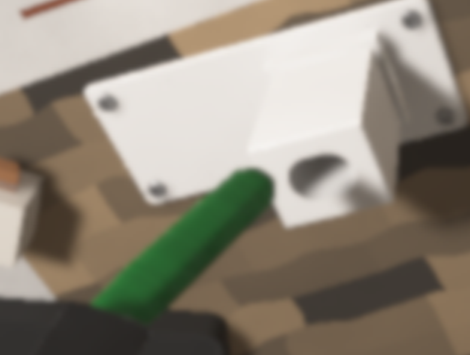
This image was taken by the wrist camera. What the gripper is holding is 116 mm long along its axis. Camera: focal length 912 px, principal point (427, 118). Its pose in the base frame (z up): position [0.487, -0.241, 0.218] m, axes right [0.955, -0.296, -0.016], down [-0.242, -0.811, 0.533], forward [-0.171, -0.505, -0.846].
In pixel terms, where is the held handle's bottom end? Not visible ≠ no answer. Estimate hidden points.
(262, 178)

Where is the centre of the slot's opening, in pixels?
(321, 177)

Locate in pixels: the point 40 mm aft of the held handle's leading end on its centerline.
(145, 288)

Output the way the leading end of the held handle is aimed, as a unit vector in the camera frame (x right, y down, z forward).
[0.36, -0.43, 0.83]

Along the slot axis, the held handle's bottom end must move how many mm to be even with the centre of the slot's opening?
18.1 mm

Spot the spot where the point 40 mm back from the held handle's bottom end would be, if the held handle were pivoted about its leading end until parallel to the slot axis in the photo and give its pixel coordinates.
(223, 313)

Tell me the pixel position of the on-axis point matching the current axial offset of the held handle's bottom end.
(312, 226)

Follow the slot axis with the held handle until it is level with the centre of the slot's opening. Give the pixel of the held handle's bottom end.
(276, 131)

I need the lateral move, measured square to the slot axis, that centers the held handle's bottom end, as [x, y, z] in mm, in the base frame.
[5.5, -15.0, 0.0]

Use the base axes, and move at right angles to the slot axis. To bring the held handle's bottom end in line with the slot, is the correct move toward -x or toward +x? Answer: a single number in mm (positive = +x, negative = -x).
5.5

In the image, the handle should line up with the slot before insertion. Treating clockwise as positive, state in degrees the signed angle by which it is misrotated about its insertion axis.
+39°

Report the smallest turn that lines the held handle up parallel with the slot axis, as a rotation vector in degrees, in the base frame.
[11, 18, 0]

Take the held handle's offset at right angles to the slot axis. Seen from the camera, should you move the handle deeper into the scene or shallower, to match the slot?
Deeper

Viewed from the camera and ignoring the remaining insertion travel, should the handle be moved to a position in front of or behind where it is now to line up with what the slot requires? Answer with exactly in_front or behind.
behind

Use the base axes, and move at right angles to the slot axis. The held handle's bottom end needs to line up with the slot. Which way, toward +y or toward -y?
-y

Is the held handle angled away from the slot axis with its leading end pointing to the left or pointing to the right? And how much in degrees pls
Right, 21°
